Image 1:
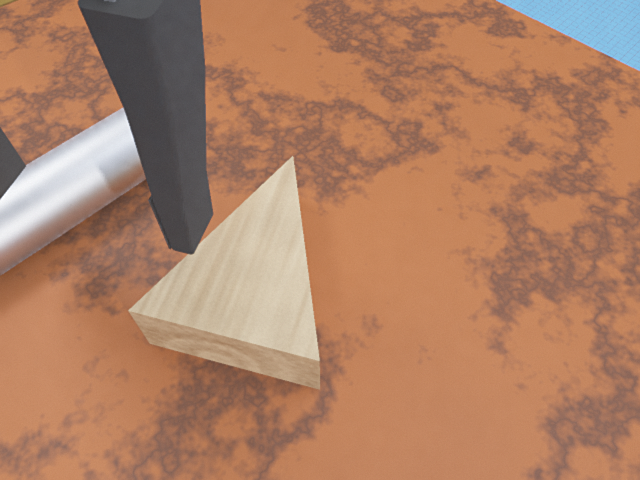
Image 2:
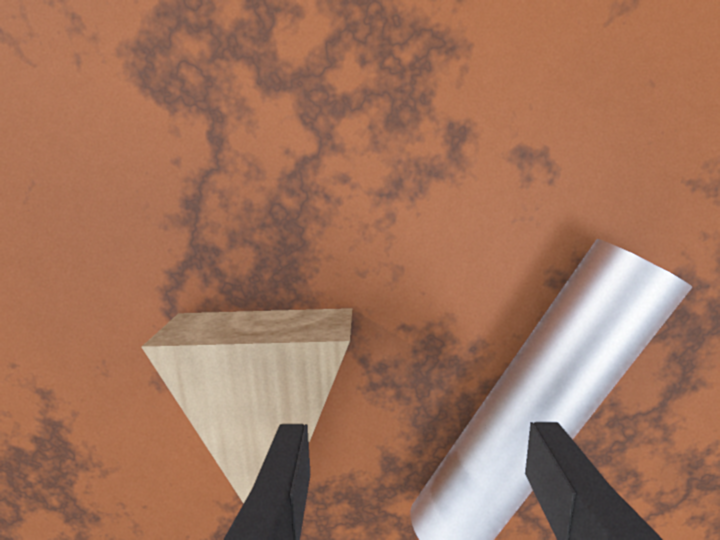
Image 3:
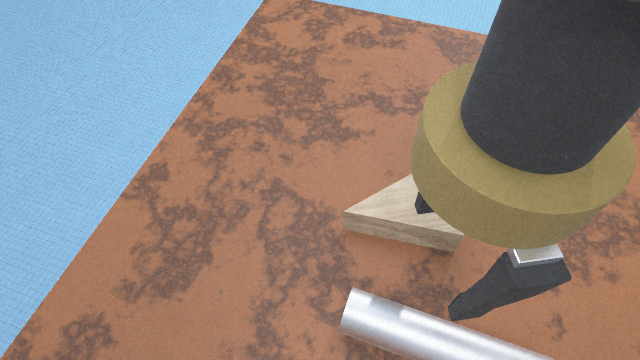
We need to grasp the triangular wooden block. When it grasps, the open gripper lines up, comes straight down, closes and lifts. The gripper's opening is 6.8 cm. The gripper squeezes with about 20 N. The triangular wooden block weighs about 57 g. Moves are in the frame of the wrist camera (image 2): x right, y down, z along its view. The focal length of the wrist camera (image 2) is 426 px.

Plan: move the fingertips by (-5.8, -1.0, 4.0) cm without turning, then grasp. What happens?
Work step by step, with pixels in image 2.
Open fingertips: (179, 382) and (346, 381)
Their height above the table: 1.0 cm
Way in: clear.
The fingers overlap it by 2.0 cm from their tips.
Width at the pads: 5.6 cm
Once gripped, the pads press on it about 20° from head-on.
Weight: about 57 g
Center of mass: (263, 393), 0.2 cm horizontally from the middle of where it's gripped
The pads can hold that.
Answer: It's held firmly, and lifts cleanly.
